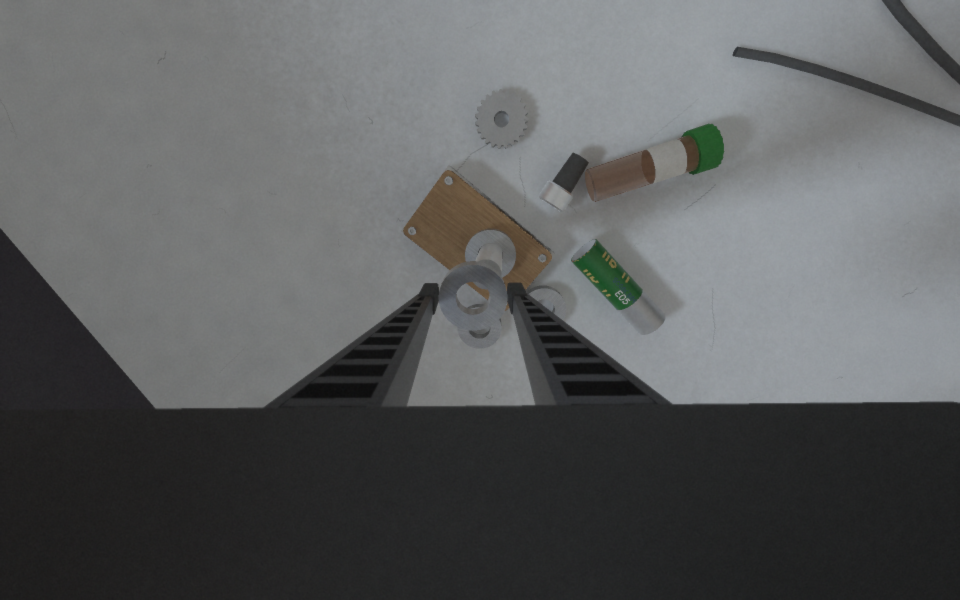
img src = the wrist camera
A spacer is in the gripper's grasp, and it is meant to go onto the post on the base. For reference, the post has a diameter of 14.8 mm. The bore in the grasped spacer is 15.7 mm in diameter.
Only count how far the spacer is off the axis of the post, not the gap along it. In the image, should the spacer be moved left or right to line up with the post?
Right
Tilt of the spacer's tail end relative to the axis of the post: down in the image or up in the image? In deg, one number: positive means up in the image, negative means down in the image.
-1
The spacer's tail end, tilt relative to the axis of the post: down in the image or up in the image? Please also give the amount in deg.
down, 1°
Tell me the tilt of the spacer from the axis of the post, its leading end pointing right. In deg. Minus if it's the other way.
-4
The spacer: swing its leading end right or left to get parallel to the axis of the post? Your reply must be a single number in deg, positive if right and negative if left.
4
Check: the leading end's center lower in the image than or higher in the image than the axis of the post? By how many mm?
lower, 8.1 mm
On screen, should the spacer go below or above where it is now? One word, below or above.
above
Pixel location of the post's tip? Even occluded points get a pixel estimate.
(486, 274)
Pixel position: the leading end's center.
(473, 293)
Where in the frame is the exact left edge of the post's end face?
(470, 274)
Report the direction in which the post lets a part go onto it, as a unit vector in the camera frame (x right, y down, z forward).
[0.07, -0.29, 0.95]
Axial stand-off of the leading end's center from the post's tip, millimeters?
Hard to tell when looking along the axis: about 0 to 12 mm. A side view would help.
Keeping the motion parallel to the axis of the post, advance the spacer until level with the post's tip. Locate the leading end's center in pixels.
(474, 290)
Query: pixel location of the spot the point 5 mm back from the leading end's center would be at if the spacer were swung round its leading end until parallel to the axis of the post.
(472, 296)
